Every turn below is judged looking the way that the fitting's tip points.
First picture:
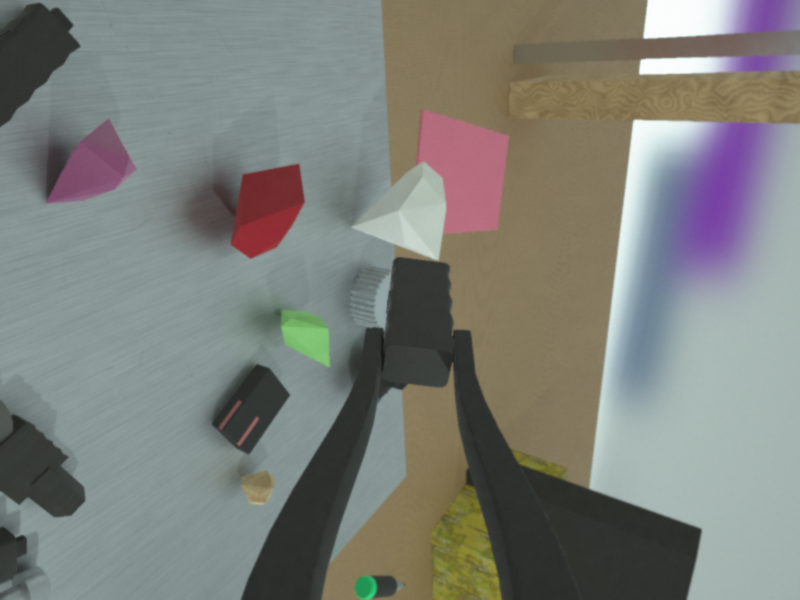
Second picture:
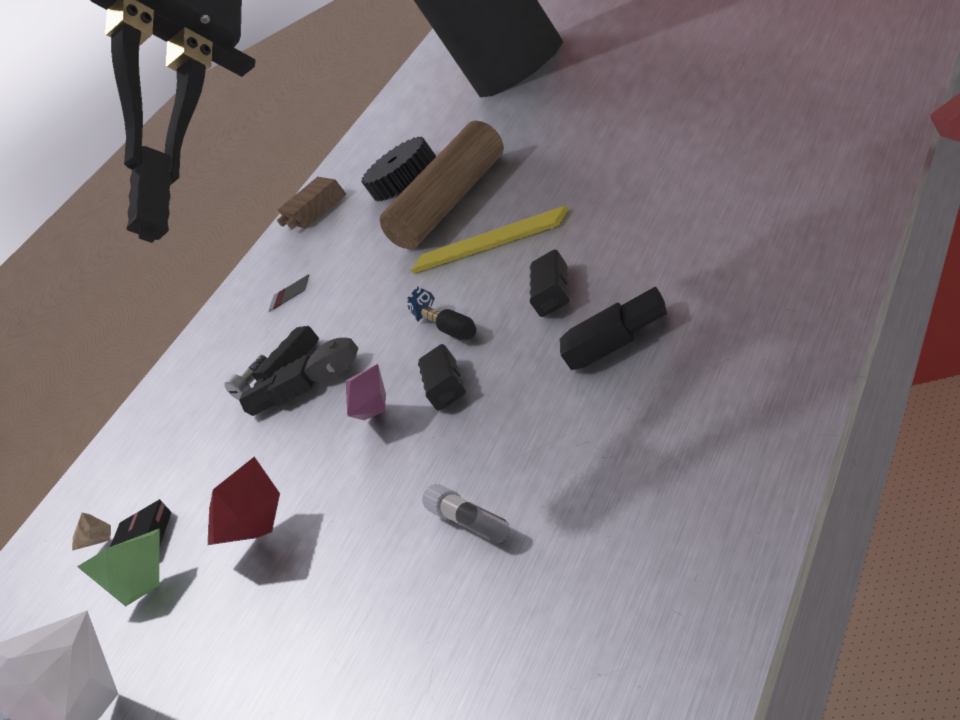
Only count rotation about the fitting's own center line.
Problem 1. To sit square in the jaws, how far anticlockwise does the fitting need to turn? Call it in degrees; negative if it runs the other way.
7
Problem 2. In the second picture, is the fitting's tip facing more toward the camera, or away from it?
Toward
